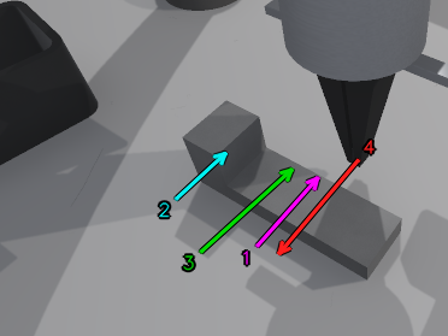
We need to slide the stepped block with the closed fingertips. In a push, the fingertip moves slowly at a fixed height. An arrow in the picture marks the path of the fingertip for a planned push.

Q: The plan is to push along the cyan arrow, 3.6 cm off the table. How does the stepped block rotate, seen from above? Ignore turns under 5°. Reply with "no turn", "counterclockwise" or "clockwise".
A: clockwise
